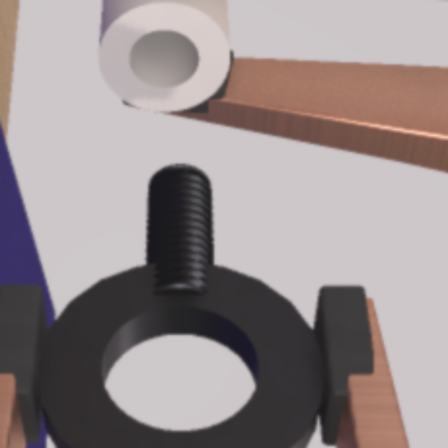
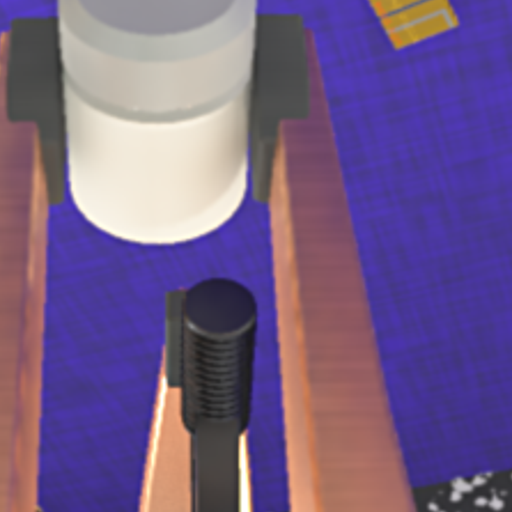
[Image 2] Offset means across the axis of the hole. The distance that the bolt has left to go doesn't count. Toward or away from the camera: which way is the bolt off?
Toward the camera
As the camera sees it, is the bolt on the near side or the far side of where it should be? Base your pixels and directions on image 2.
the near side
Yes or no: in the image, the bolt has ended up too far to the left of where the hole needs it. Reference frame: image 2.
No
